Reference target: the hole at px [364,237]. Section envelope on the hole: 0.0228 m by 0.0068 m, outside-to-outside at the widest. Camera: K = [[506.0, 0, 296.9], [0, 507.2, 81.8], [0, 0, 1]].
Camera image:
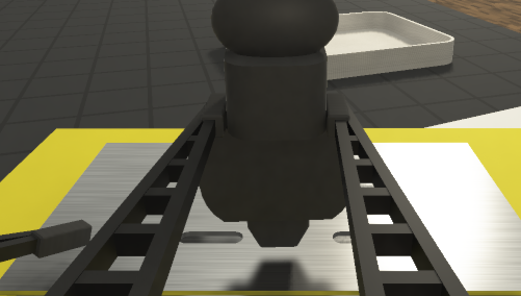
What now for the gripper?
Turn the held component 2 degrees clockwise, as seen from its tail end. Move the held component 29.8 mm right and 10.2 mm farther from the camera. Then push it straight in.
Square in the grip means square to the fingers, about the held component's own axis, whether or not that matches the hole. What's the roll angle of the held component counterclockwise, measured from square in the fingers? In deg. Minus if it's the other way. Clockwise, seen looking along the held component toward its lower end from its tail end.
2
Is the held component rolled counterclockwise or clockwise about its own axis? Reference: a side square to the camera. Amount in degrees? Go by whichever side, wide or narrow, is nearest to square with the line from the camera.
0 degrees
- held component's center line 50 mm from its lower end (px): [276, 107]
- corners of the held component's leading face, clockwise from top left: [259, 242], [297, 241], [298, 246], [259, 247]
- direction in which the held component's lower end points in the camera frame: [0.00, 0.94, 0.34]
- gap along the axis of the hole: 3.5 mm
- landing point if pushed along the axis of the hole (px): [278, 252]
